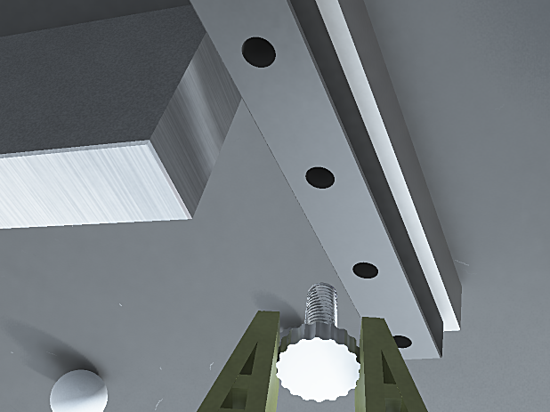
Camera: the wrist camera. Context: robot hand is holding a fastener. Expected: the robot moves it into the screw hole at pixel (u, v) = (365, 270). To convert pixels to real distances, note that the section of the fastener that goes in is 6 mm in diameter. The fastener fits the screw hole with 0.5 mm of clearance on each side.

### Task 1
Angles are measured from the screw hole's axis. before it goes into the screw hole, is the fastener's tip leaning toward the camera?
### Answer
no
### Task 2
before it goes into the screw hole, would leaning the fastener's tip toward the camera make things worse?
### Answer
no
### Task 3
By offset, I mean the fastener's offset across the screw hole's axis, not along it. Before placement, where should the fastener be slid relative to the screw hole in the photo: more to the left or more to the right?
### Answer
It should be slid more to the right.
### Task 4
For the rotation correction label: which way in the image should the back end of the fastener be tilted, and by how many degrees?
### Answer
Left, 6°
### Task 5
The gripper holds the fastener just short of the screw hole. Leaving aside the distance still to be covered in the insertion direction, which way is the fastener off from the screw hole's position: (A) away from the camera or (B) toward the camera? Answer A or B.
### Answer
B
